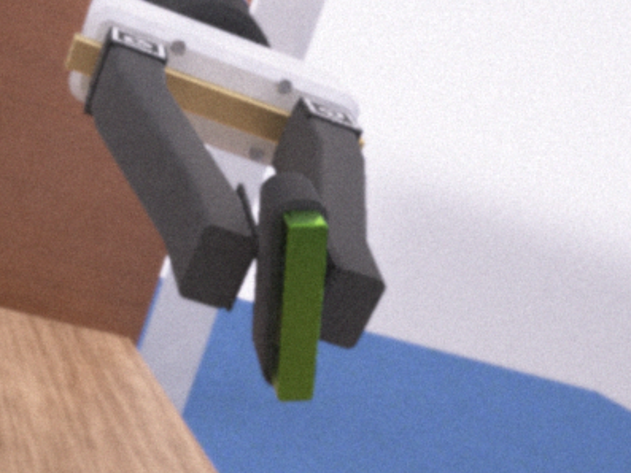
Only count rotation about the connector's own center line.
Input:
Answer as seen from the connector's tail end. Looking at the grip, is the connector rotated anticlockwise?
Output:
no
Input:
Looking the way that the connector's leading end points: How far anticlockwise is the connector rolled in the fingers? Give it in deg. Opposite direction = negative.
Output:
-20
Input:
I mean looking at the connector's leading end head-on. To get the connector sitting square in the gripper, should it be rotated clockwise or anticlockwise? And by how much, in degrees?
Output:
20° clockwise
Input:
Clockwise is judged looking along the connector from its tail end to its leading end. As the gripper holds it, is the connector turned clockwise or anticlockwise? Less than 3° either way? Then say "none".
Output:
clockwise
